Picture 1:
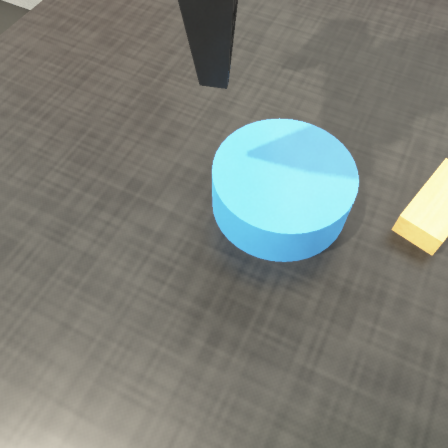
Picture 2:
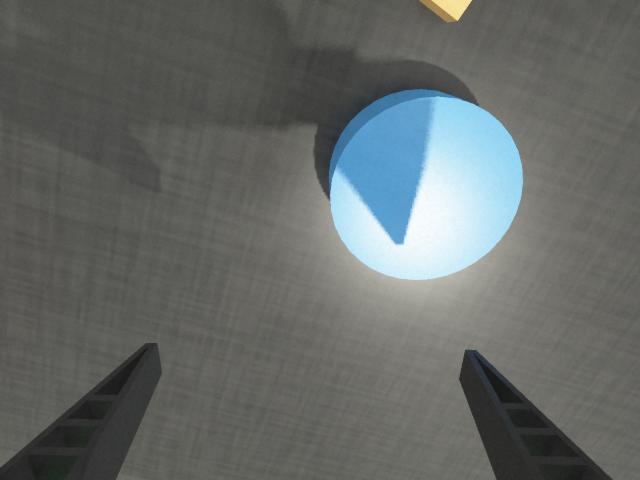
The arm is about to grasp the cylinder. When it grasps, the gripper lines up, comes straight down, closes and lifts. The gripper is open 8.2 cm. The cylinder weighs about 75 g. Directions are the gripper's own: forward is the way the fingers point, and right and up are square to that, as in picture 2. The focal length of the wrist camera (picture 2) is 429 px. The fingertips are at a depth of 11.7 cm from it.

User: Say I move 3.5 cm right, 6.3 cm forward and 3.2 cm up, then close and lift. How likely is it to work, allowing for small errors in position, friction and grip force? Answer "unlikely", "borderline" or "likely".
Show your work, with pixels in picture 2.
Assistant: Open fingertips: (300, 179) and (519, 185)
Their height above the table: 1.0 cm
Way in: clear.
The fingers overlap it by 1.4 cm from their tips.
Width at the pads: 6.5 cm
Once gripped, the pads press on it head-on.
Weight: about 75 g
Center of mass: (418, 186), 0.1 cm horizontally from the middle of where it's gripped
The pads can hold that.
Answer: likely

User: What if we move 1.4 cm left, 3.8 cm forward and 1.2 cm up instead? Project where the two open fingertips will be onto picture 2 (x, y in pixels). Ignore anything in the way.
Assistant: (152, 253) and (394, 259)

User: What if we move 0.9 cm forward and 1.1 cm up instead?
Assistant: (166, 304) and (458, 310)

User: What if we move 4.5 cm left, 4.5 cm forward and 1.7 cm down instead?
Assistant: (86, 312) and (302, 317)

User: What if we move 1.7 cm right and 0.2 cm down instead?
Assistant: (222, 364) and (521, 371)

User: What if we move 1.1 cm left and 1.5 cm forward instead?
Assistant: (141, 324) and (412, 330)
